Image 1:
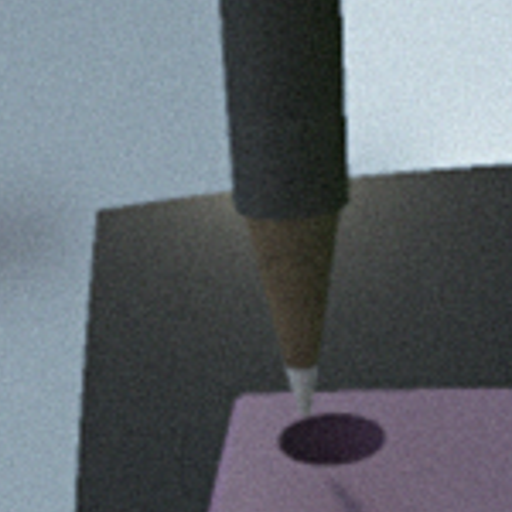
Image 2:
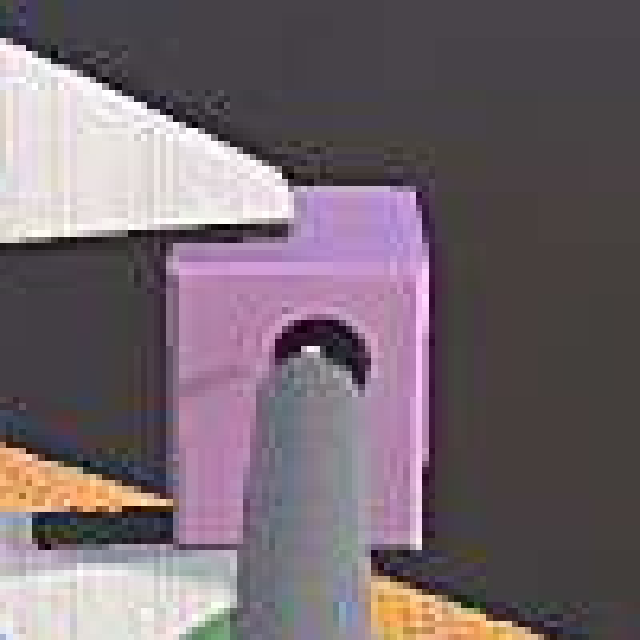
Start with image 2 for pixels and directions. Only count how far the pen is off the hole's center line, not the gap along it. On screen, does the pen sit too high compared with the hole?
Yes
